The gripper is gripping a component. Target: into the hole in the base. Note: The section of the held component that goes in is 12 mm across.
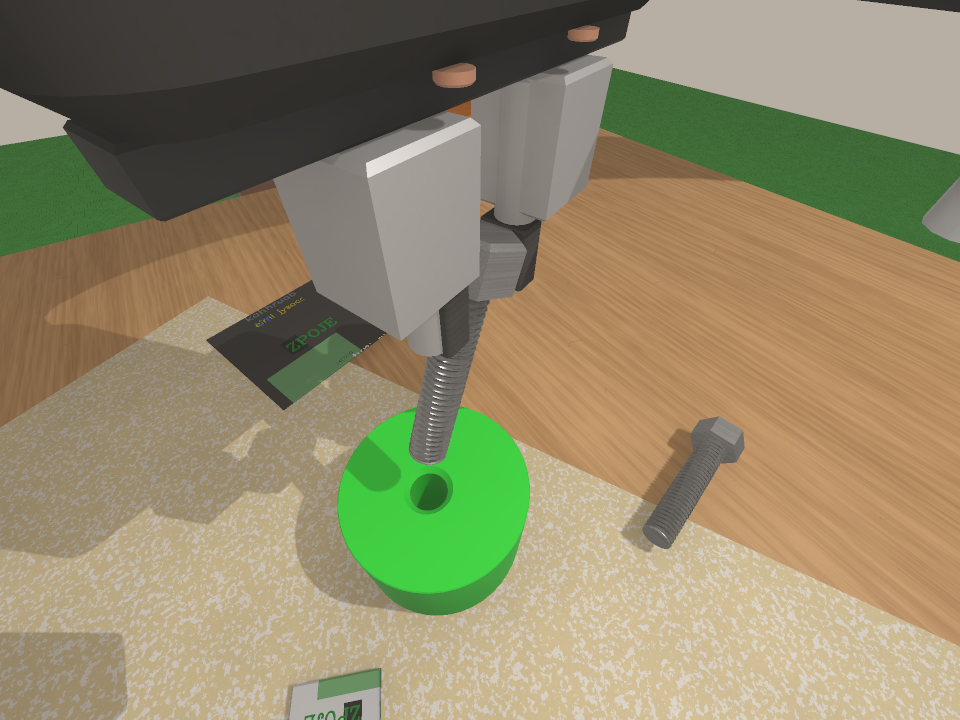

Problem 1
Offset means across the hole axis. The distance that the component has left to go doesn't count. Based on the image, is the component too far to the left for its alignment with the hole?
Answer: No

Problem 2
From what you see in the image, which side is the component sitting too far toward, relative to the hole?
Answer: The right

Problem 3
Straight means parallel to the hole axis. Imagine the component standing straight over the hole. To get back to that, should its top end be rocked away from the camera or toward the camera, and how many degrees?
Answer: Toward the camera, 11 degrees.

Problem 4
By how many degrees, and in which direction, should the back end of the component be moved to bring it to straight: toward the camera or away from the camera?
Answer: 11°, toward the camera

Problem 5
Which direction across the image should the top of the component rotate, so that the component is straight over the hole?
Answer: Left

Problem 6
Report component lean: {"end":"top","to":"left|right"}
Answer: {"end":"top","to":"right"}
